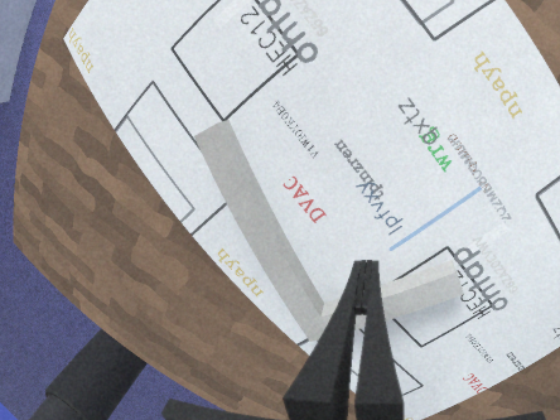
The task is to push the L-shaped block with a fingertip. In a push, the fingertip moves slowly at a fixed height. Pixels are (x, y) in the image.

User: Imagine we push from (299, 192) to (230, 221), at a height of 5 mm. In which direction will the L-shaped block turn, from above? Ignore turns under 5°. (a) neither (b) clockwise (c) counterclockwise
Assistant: c
